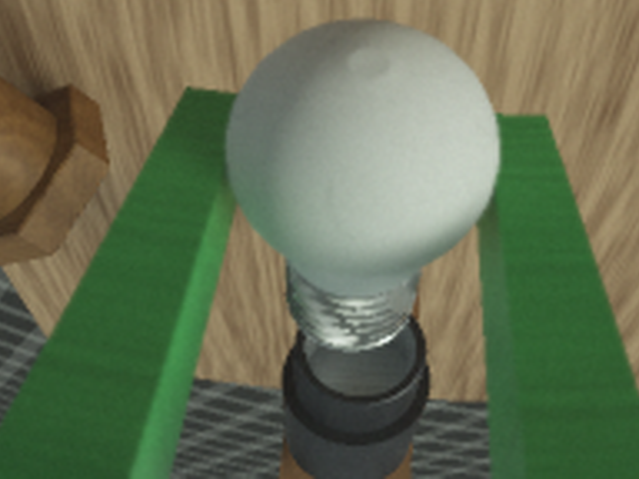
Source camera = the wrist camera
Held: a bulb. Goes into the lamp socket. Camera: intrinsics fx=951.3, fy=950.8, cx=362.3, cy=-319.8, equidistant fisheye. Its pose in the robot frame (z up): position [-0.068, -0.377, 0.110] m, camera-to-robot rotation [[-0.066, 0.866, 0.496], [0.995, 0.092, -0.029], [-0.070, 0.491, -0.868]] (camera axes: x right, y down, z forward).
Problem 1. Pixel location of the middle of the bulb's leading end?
(350, 298)

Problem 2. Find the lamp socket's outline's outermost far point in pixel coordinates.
(365, 300)

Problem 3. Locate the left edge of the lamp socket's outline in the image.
(305, 341)

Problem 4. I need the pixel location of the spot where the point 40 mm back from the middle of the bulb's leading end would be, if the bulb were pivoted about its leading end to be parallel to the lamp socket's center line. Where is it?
(368, 96)

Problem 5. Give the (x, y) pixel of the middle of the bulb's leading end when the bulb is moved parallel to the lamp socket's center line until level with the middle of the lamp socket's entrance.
(342, 379)

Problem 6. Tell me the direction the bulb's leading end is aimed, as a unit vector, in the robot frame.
[1.00, 0.03, 0.07]

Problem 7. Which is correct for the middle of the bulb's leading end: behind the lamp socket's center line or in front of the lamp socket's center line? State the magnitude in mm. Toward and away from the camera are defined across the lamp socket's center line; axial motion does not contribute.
in front, 5 mm

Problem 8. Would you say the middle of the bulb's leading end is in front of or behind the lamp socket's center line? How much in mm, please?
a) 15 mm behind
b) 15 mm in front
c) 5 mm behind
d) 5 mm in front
d

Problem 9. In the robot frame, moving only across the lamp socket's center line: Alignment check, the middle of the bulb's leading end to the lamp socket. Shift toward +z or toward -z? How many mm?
-z, 5 mm

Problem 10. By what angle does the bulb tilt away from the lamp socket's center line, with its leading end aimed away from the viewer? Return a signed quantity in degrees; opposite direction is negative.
-4

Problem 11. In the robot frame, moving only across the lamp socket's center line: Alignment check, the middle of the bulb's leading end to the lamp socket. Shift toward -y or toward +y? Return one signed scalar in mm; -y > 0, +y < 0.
-2

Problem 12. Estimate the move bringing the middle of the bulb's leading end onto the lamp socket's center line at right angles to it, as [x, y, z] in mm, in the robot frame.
[0.0, 2.0, -5.2]
